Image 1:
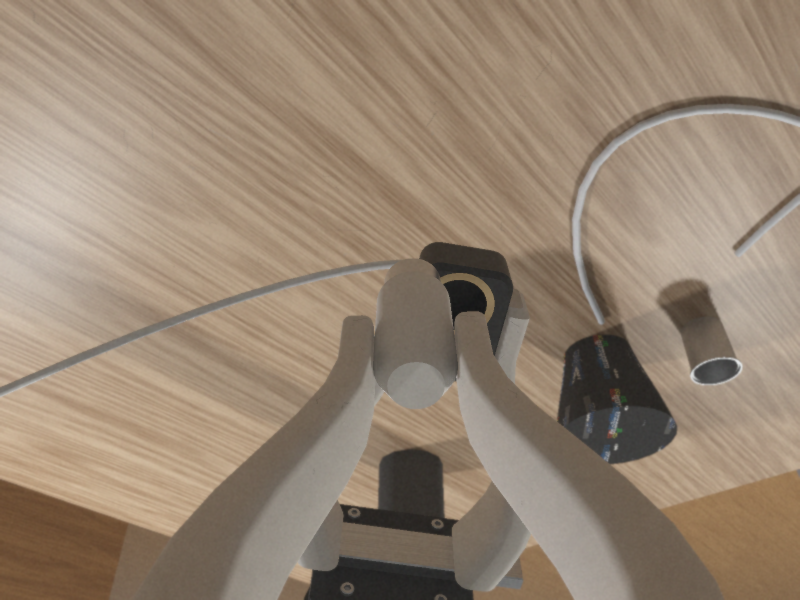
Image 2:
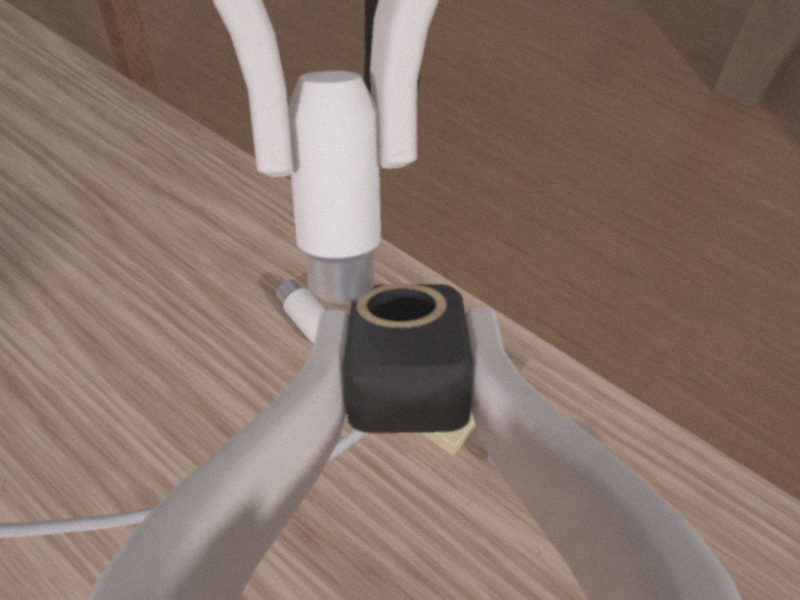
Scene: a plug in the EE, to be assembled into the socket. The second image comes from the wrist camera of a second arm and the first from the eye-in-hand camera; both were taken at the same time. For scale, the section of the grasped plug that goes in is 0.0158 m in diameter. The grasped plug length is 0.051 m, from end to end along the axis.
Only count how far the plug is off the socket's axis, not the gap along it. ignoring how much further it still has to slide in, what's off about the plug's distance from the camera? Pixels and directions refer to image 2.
it's too far
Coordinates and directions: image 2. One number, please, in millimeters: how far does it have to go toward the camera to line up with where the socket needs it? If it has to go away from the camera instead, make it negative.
+7 mm
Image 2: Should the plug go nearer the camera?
Yes
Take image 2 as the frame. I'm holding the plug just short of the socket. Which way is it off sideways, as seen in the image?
Left.
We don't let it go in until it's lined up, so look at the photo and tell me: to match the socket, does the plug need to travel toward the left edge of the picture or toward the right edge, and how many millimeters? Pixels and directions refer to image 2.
Toward the right edge, 14 mm
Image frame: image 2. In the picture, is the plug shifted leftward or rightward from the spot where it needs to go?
It's shifted leftward.
